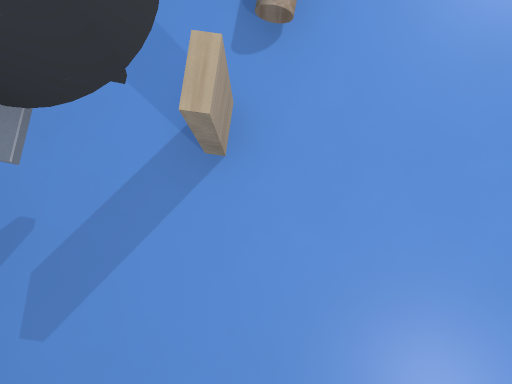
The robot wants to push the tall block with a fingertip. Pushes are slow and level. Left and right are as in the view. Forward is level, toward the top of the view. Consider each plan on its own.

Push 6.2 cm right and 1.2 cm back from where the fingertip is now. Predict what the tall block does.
It starts to tip over.

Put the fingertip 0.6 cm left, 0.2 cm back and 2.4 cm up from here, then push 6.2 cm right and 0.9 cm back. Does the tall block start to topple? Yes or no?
Yes
